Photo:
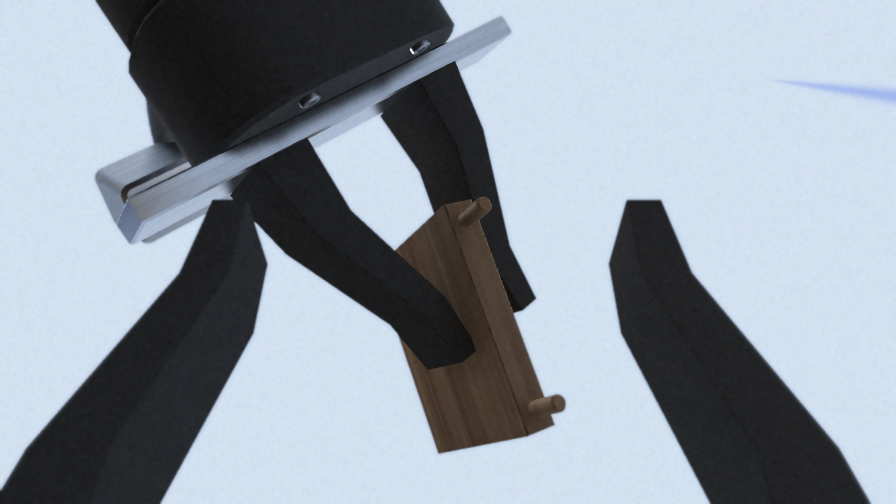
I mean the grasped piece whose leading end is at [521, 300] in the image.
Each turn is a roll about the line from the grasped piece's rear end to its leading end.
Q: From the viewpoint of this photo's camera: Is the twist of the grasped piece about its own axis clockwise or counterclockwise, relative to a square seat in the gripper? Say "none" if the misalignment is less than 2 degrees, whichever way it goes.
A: Clockwise
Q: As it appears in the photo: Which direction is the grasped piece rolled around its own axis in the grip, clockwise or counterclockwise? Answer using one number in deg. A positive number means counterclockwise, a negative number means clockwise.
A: -19
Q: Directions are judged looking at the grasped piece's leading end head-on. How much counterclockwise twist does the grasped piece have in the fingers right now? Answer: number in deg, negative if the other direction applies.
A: -19
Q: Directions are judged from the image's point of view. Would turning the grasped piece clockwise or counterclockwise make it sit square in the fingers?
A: Counterclockwise
